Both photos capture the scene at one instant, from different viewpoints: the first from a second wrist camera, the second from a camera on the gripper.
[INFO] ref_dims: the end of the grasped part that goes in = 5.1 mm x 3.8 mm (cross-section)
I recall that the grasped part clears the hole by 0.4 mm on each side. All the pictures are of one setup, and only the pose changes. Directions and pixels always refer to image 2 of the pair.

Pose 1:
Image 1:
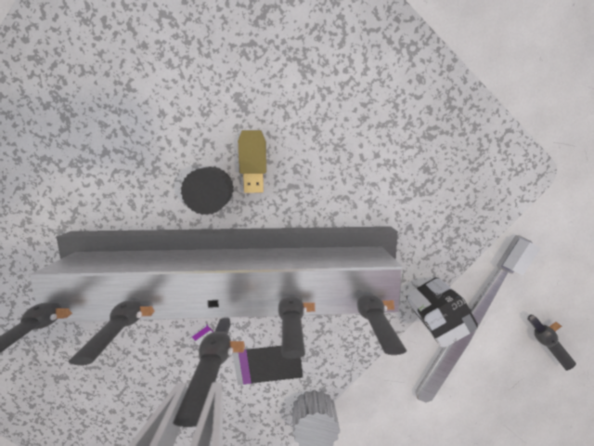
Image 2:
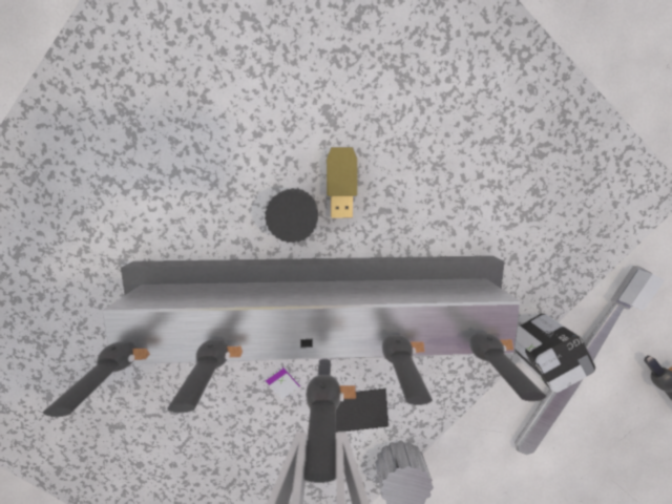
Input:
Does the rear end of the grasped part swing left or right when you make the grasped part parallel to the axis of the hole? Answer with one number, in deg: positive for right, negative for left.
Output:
2
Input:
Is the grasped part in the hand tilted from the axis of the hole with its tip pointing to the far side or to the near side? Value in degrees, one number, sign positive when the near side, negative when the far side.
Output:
2
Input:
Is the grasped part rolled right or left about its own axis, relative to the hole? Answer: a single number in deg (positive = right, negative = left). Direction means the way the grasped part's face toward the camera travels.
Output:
0
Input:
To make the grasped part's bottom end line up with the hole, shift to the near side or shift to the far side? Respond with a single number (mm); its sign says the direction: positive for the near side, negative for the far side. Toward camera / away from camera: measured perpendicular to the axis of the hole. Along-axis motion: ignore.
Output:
3
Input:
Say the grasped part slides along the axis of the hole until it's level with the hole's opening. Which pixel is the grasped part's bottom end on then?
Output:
(324,350)

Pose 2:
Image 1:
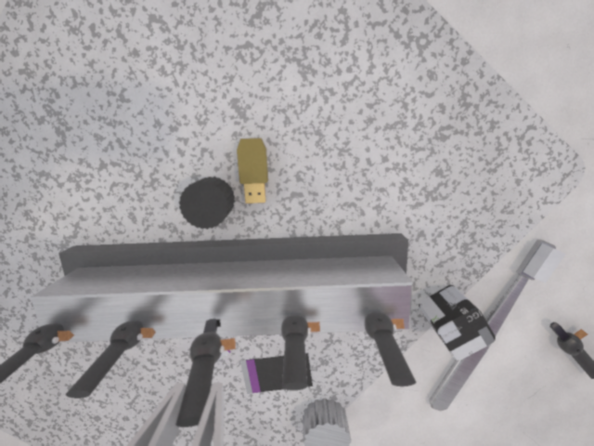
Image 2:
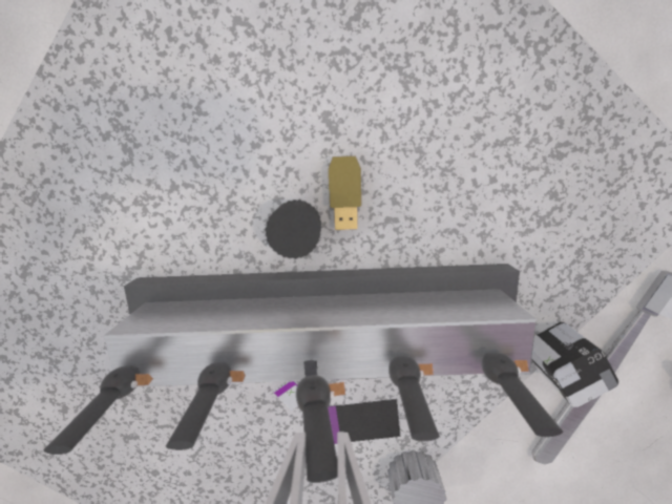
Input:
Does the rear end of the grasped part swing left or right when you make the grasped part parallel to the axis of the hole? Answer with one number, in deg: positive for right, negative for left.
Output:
-8
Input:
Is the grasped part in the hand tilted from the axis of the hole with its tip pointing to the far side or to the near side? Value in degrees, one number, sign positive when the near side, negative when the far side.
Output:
-1
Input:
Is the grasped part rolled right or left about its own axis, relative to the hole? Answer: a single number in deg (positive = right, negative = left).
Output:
-2
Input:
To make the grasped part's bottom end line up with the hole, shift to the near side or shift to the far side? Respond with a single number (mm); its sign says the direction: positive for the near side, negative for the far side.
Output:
-3
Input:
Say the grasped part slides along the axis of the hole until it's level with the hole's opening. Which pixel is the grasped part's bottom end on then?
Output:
(309,358)

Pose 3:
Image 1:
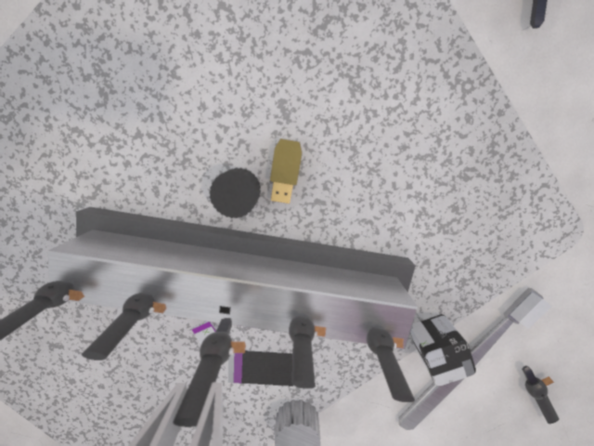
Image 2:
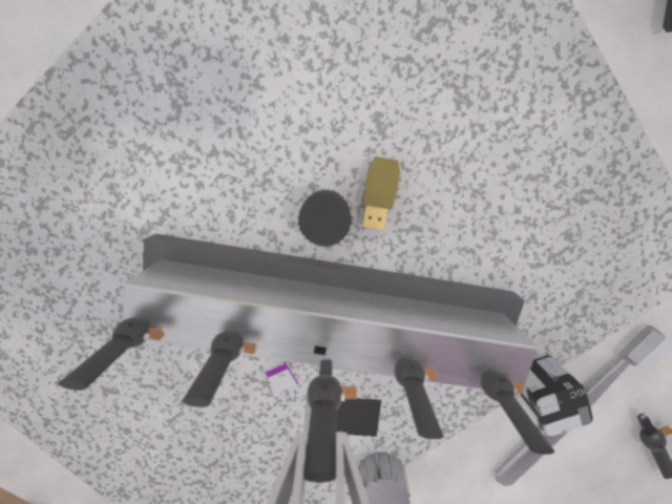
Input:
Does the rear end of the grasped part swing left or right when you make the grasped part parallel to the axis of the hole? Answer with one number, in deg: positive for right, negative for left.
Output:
1
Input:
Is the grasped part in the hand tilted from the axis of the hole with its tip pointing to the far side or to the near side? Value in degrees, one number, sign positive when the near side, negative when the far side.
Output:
0
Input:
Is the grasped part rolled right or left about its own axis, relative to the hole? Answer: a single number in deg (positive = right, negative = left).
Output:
-10
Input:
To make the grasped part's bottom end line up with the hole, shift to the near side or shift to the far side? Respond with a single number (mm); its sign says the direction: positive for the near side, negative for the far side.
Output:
0
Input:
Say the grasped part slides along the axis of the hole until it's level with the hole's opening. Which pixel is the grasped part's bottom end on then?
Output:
(326,351)

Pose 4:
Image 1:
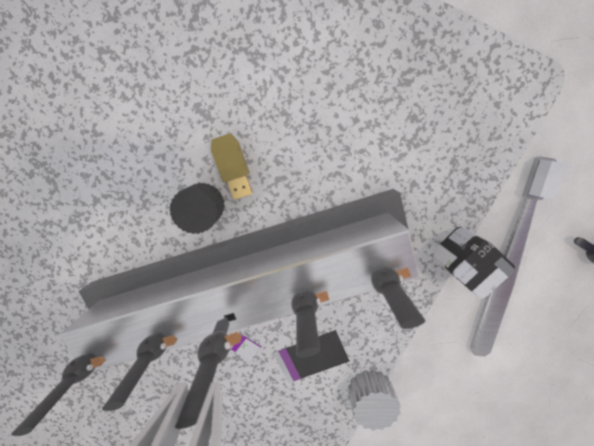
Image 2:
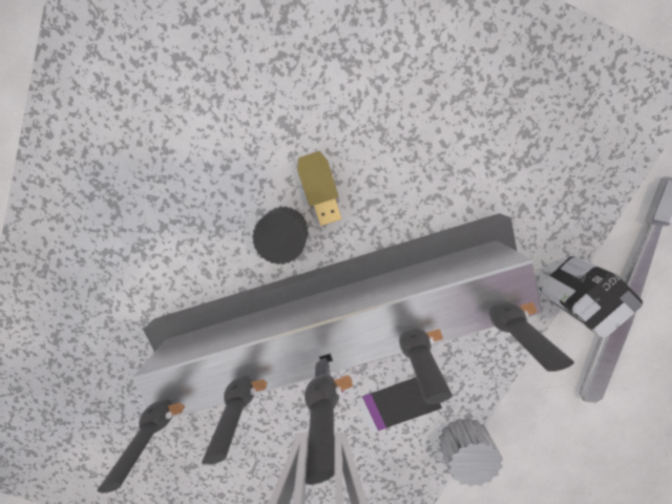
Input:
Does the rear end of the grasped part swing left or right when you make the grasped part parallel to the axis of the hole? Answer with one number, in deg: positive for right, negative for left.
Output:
-1
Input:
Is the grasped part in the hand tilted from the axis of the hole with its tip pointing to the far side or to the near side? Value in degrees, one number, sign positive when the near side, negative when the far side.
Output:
0
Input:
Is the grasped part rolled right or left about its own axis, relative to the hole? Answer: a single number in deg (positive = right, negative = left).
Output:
-7
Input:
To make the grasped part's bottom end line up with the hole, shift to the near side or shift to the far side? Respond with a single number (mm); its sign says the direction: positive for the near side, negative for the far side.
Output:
-3
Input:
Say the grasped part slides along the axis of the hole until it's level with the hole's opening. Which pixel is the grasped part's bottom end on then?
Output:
(323,352)

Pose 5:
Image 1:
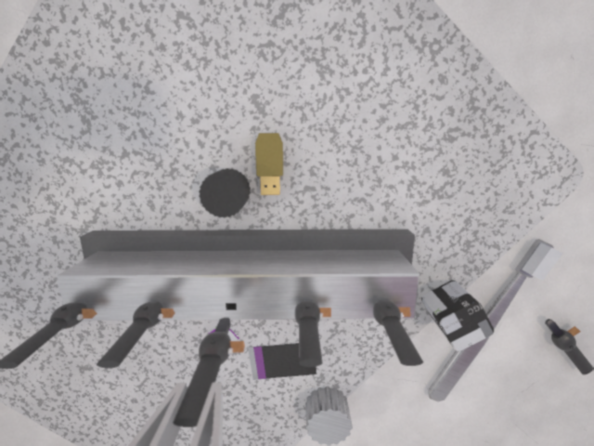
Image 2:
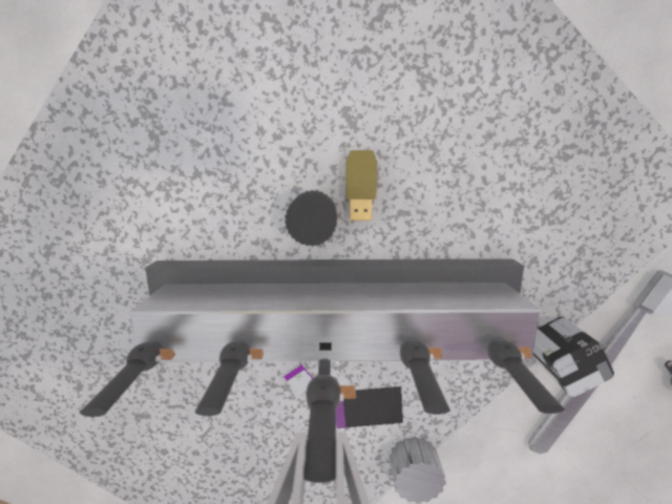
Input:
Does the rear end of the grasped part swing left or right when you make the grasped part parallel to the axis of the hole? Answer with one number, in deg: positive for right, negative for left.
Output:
0
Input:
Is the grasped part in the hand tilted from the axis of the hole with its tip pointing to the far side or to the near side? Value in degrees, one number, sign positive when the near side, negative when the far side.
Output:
0
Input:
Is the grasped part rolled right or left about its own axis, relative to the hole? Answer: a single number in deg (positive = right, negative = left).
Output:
0
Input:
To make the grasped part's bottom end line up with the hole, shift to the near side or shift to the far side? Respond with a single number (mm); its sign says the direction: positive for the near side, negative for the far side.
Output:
0
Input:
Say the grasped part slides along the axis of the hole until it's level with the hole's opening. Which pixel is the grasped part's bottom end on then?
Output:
(325,346)

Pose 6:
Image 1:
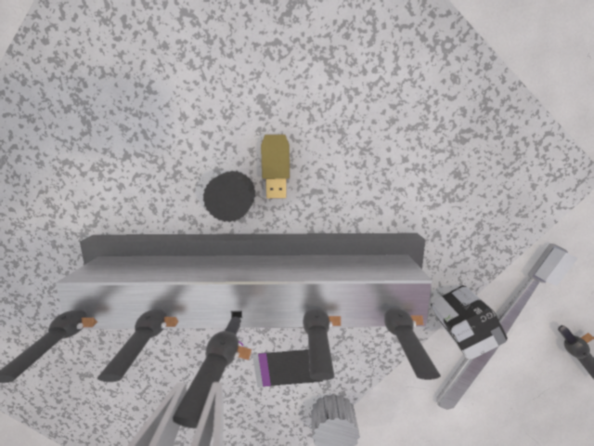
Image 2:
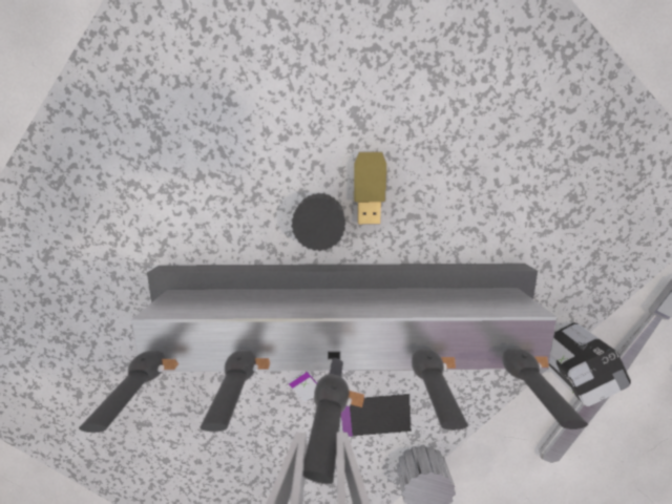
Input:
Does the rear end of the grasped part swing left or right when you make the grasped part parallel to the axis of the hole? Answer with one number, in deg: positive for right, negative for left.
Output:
6
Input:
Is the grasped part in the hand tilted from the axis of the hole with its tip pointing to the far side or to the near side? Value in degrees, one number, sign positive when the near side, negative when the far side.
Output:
0
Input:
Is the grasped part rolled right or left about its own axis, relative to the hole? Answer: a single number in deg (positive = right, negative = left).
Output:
14
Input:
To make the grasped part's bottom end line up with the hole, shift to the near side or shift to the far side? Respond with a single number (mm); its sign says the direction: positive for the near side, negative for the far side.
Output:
-1
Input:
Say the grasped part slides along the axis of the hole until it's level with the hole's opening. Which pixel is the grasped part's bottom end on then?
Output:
(337,353)
